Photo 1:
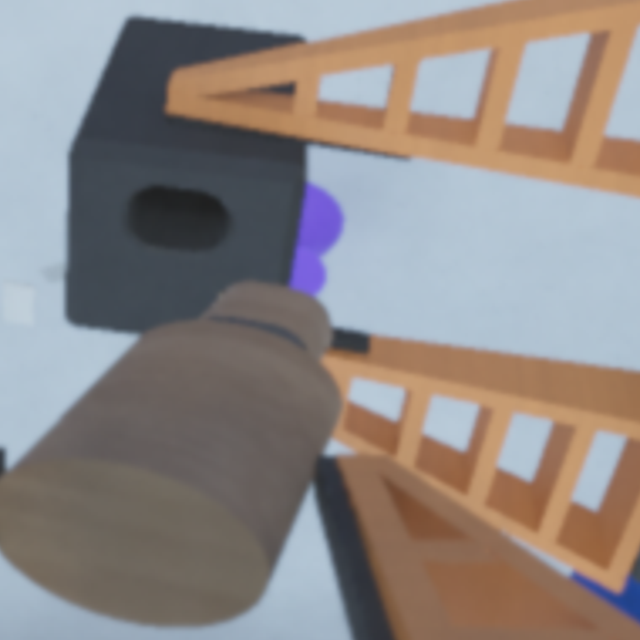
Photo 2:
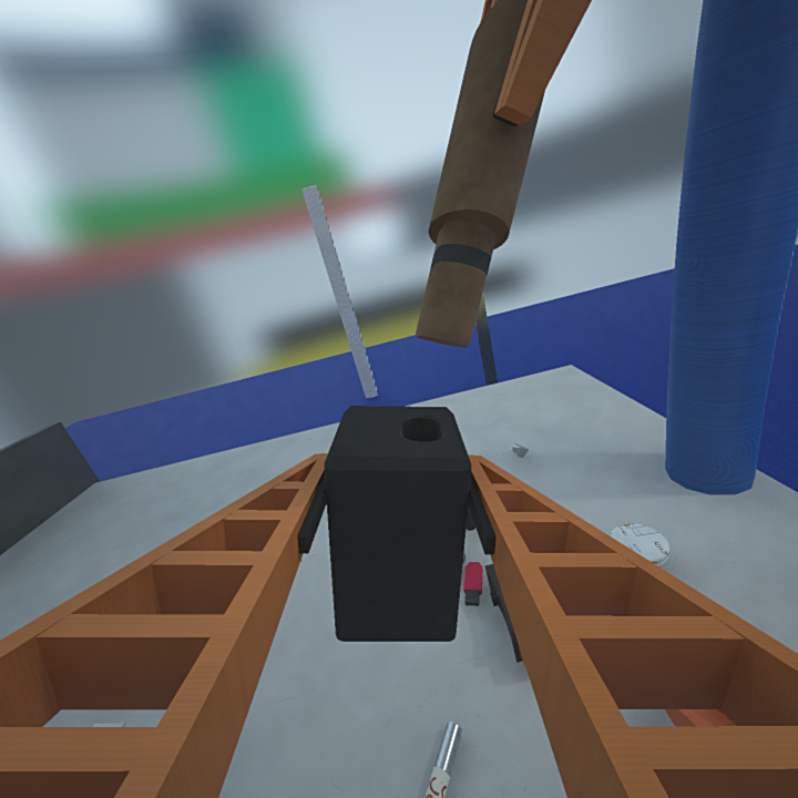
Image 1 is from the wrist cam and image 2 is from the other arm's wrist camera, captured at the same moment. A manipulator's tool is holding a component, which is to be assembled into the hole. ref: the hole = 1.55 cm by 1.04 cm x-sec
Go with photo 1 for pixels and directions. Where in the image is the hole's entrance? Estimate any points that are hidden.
(177, 221)

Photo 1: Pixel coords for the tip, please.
(273, 321)

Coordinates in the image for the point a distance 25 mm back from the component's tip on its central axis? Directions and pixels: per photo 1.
(219, 400)

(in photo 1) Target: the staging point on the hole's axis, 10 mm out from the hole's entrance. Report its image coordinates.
(170, 256)

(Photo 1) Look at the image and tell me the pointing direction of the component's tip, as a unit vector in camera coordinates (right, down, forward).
[0.30, -0.32, 0.90]

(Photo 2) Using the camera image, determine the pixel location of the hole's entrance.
(421, 427)

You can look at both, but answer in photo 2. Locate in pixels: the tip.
(440, 341)

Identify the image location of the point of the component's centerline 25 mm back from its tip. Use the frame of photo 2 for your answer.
(471, 214)

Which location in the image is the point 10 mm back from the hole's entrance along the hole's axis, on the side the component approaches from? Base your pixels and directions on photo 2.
(423, 391)

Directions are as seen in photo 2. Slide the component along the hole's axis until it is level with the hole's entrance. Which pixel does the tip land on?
(434, 454)

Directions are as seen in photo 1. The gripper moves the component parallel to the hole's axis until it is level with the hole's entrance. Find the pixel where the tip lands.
(279, 221)

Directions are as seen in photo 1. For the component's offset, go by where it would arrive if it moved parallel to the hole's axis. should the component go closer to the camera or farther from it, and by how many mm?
farther from the camera, 2.3 mm

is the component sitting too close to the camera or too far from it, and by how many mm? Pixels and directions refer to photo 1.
too close to the camera, 2.3 mm

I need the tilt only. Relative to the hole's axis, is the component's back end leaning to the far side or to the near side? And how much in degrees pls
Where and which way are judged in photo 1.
12.4 deg to the near side

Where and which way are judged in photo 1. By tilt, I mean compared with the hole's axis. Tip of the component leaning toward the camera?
No

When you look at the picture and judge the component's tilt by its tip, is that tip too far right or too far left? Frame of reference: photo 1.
The tip is too far right.

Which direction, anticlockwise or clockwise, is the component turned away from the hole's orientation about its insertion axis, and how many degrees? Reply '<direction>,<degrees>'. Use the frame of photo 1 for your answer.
anticlockwise,3.9

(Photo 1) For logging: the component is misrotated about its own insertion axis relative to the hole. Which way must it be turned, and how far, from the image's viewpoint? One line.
clockwise 3.9 degrees

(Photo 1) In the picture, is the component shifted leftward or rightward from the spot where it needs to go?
It's shifted rightward.

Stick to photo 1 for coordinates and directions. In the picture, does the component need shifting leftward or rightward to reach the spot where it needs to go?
It needs shifting leftward.

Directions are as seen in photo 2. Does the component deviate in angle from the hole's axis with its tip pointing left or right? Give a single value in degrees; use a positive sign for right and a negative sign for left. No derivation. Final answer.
-10.9

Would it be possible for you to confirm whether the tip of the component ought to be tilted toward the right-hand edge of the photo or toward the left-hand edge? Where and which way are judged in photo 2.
It ought to be tilted toward the right-hand edge.
